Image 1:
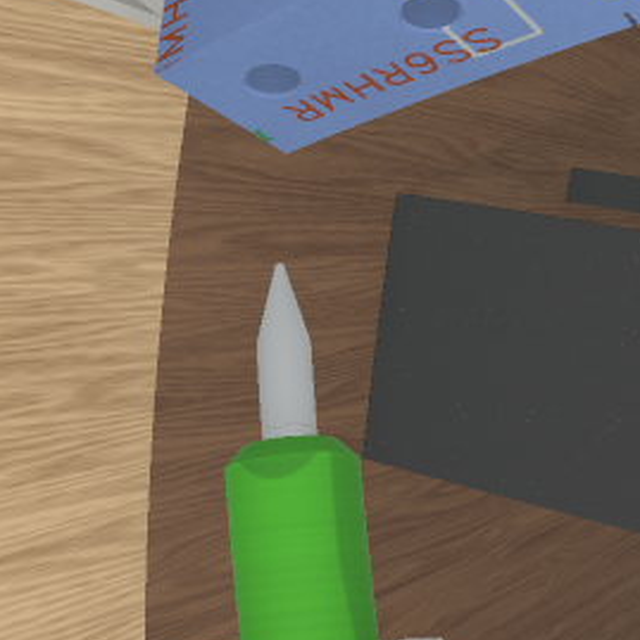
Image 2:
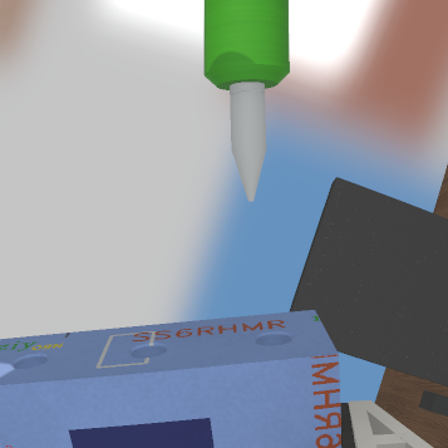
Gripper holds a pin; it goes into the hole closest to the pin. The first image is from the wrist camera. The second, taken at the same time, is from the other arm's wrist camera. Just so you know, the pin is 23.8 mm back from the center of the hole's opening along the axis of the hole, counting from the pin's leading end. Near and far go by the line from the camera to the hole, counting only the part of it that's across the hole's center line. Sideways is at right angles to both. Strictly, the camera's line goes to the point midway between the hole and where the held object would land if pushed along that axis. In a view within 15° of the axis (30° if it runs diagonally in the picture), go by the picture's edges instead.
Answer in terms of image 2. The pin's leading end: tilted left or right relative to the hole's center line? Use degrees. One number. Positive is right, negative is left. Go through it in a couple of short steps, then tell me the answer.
Leading end at (251, 201)
30 mm back along its center line: (246, 22)
If it were straight, that would be at (243, 17)
The difference has a component of 2.0 px right
At about 6.21 px/mm, that's 2.0 / 6.21 = 0.3 mm
Its rear end leans asin(0.3 / 30) = 1° that way, so its leading end points left
Answer: -1

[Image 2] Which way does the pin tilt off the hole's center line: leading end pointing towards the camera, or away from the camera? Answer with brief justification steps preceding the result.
Leading end at (251, 201)
30 mm back along its center line: (246, 22)
If it were straight, that would be at (243, 17)
The difference has a component of 3.8 px away from the camera
At about 0.99 px/mm, that's 3.8 / 0.99 = 3.8 mm
Its rear end leans asin(3.8 / 30) = 7° that way, so its leading end points towards the camera
Answer: Towards

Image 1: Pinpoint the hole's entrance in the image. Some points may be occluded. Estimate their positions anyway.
(272, 81)

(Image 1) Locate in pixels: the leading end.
(279, 264)

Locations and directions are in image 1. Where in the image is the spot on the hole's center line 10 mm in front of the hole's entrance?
(267, 156)

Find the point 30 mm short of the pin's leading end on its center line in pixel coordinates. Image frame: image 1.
(300, 551)

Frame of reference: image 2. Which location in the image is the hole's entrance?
(273, 338)

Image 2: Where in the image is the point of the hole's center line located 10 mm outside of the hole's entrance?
(269, 282)

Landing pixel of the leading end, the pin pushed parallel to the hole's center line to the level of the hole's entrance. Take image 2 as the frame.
(260, 339)

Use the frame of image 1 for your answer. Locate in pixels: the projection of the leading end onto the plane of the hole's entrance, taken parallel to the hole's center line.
(289, 75)
